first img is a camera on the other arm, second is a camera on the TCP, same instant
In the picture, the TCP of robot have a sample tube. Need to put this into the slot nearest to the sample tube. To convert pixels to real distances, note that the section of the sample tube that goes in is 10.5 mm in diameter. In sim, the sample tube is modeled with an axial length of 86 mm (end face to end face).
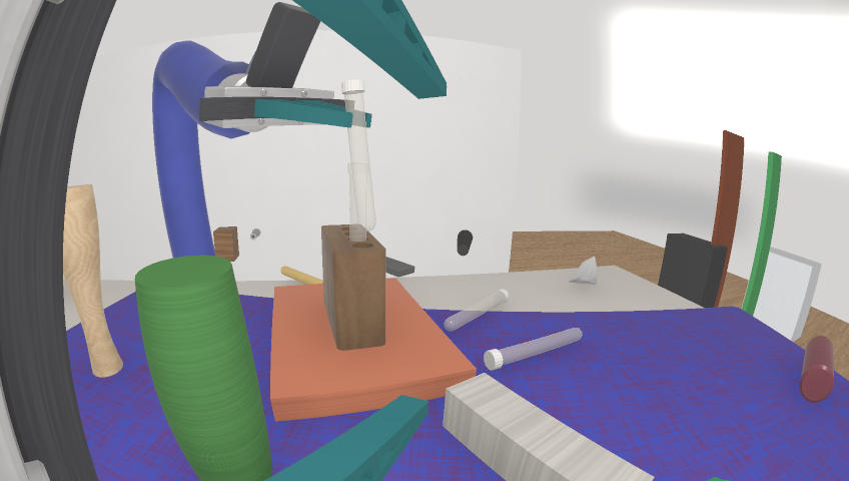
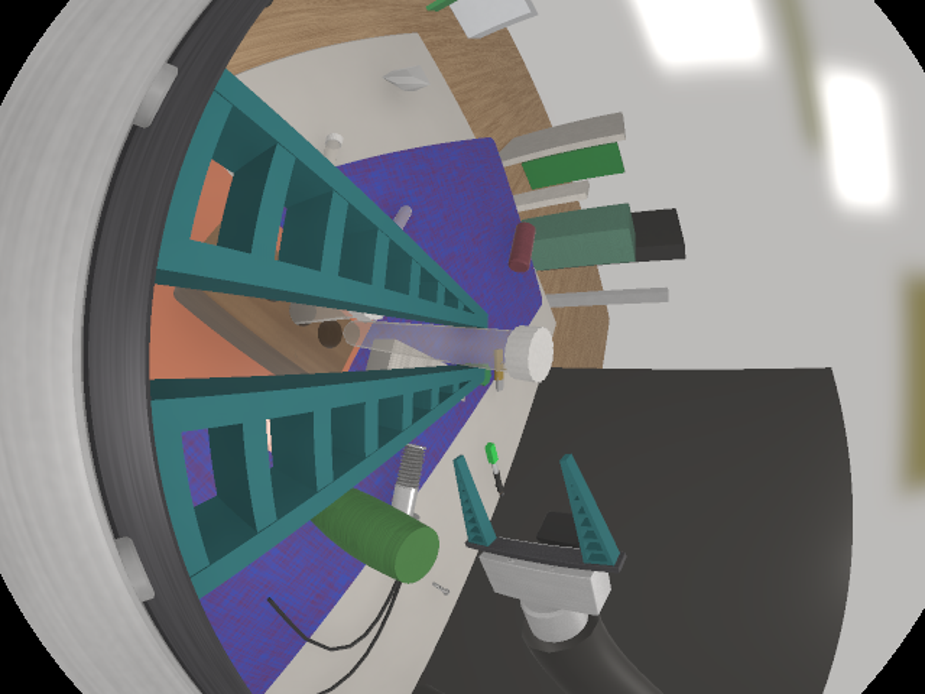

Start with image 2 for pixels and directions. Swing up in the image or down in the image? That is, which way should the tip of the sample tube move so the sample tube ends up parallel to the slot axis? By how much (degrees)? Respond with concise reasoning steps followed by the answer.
Tip at [350, 332]
50 mm back along its center line: [433, 342]
If it were straight, that would be at [443, 328]
The difference has a component of 13.6 px down in the image
At about 3.29 px/mm, that's 13.6 / 3.29 = 4.1 mm
Its rear end leans asin(4.1 / 50) = 5° that way, so its tip points up in the image
Final answer: 5° down
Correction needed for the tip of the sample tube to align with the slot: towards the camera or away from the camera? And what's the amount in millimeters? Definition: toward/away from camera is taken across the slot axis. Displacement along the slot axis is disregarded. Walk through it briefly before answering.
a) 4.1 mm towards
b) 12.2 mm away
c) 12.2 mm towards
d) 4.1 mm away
Image 2: tip at [350, 332], slot at [330, 333]
Image 1: tip at [368, 230], slot at [363, 245]
Let g be the gap along the axis, d the offset away from image 2's camera, and s the offset downward in image 2
s ≈ 0.0 mm
In image 2 it looks 8.4 mm out along the axis: 0.52 g + 0.86 d = 8.4
In image 1 it looks 8.4 mm out along the axis: 0.97 g - 0.17 d - 0.19 s = 8.4
Solving: g = 9.4 mm, d = 4.1 mm
Final answer: a
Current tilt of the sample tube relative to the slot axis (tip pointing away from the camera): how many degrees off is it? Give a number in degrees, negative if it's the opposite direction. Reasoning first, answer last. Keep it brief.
Tip at [350, 332]
50 mm back along its center line: [433, 342]
If it were straight, that would be at [443, 328]
The difference has a component of 9.8 px towards the camera
At about 2.11 px/mm, that's 9.8 / 2.11 = 4.6 mm
Its rear end leans asin(4.6 / 50) = 5° that way, so its tip points away from the camera
Final answer: 5
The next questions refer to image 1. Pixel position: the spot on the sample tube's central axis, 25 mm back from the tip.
[363, 188]
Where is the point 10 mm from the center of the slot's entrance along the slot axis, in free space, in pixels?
[362, 228]
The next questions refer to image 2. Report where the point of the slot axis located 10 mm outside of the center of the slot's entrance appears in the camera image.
[342, 332]
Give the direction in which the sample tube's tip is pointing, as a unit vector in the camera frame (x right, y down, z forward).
[-0.77, -0.08, 0.63]
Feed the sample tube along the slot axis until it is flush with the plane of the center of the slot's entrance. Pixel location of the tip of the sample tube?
[338, 333]
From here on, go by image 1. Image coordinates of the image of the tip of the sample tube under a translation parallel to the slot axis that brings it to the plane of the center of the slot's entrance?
[368, 246]
